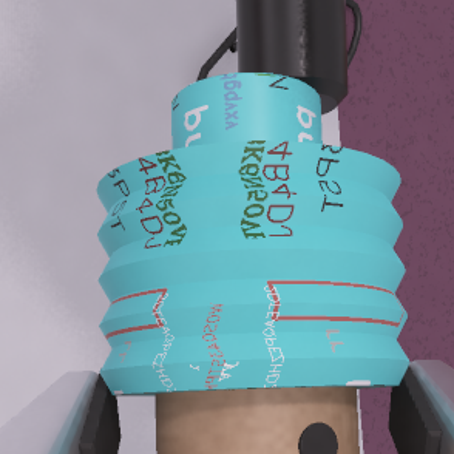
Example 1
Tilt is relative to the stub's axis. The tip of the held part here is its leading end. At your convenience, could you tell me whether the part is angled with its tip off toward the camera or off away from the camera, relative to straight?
Away

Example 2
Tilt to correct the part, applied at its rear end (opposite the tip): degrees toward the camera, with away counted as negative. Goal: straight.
-5°

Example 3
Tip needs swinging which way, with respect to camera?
Toward the camera.

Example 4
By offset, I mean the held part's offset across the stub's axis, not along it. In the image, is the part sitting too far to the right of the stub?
No

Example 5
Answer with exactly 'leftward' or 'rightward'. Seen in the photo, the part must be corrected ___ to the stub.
rightward

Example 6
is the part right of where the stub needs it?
no

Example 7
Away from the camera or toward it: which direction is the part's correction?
Away from the camera.
